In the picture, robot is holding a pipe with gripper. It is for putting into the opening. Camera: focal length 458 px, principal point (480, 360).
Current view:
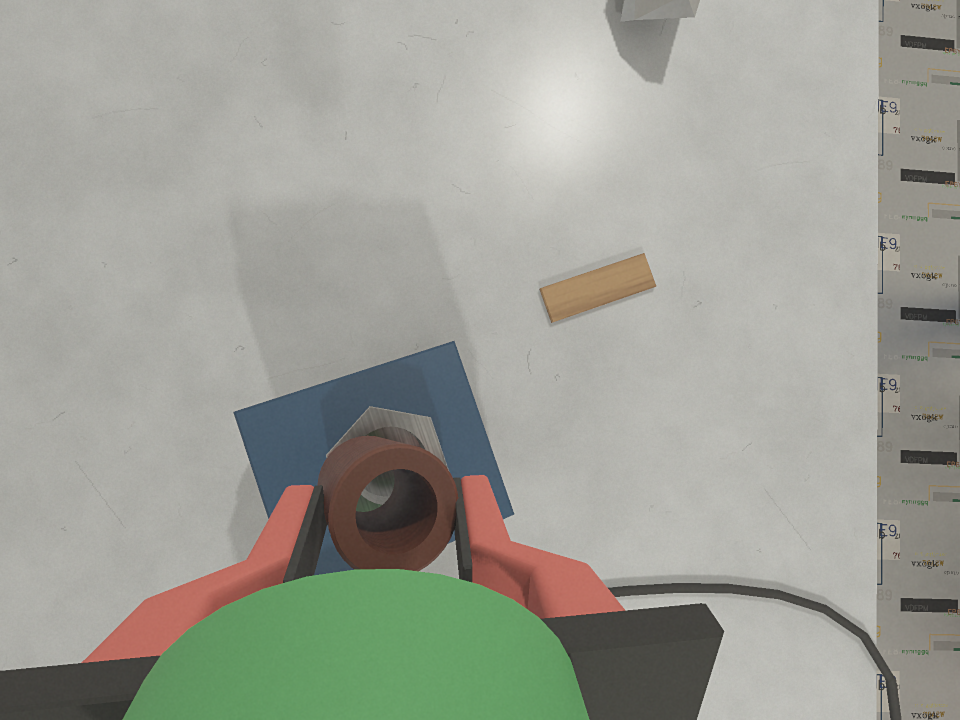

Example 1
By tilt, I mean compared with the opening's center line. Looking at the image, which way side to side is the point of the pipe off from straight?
Left
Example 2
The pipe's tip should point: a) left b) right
b
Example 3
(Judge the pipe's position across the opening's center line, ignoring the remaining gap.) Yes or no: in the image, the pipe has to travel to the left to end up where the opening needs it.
No
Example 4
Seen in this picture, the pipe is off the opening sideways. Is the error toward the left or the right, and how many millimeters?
Toward the left, 9 mm
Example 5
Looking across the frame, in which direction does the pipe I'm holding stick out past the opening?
To the left.
